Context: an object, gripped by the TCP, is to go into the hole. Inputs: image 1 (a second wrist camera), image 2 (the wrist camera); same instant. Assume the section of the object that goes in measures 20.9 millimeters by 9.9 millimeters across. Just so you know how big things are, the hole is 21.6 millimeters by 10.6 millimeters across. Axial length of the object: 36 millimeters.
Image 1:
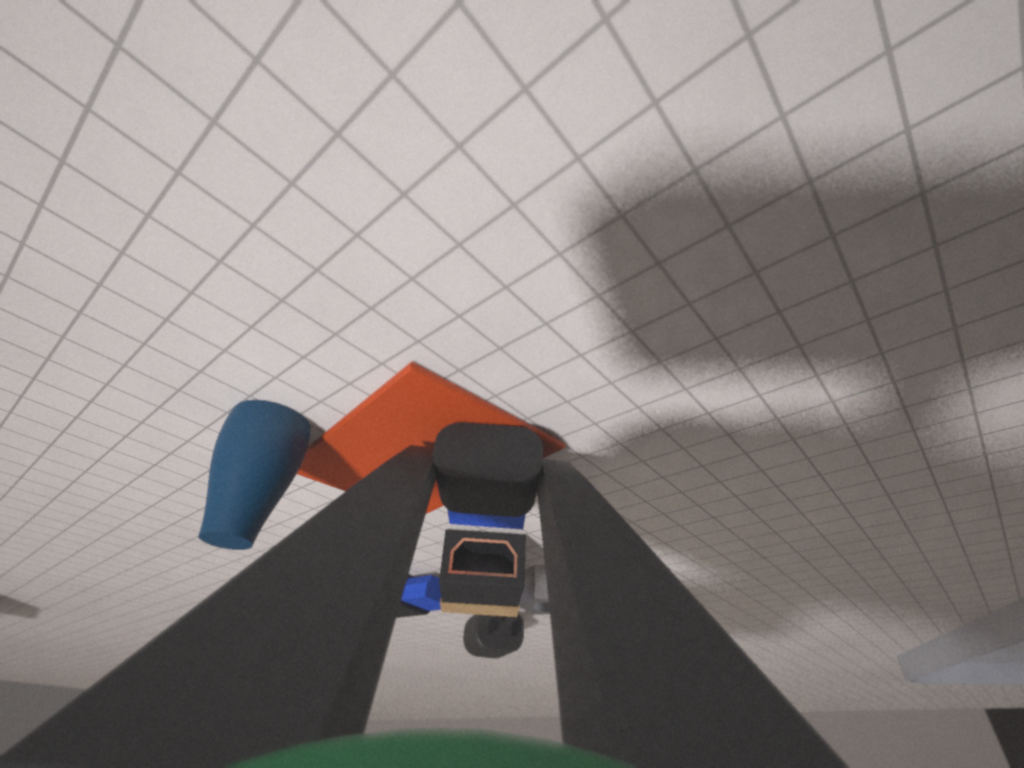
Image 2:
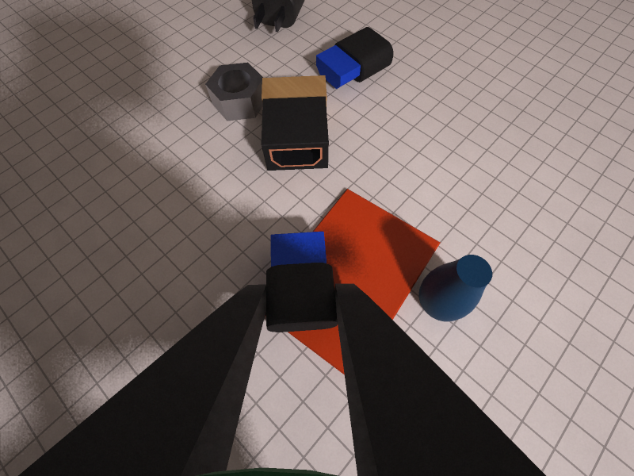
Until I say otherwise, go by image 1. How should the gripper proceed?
It's lined up and straight, so slide it straight in.

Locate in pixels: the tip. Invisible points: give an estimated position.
(488, 510)

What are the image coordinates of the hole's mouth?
(483, 556)

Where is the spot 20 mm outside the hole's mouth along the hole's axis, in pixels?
(485, 536)

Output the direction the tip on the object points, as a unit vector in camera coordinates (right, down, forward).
[-0.04, 0.59, 0.81]

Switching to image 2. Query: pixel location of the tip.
(297, 238)

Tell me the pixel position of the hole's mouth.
(296, 157)

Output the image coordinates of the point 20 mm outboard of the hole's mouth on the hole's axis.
(297, 194)

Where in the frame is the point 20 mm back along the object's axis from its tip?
(300, 285)

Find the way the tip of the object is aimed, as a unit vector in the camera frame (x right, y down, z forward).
[-0.07, -0.89, 0.44]

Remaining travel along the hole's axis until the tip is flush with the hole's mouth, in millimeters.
40.8 mm

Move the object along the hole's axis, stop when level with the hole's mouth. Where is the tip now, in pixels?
(296, 157)

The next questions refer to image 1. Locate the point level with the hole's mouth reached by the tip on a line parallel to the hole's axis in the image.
(483, 557)

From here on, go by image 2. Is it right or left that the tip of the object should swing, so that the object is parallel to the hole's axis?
right

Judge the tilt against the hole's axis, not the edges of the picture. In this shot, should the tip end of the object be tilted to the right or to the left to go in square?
It should be tilted to the right.
